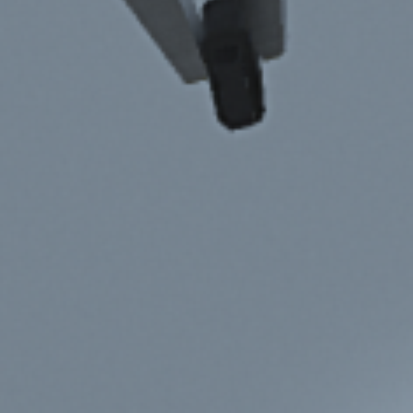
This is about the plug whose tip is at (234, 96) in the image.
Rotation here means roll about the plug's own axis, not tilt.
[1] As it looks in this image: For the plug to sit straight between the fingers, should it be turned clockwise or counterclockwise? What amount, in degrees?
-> 7° counterclockwise
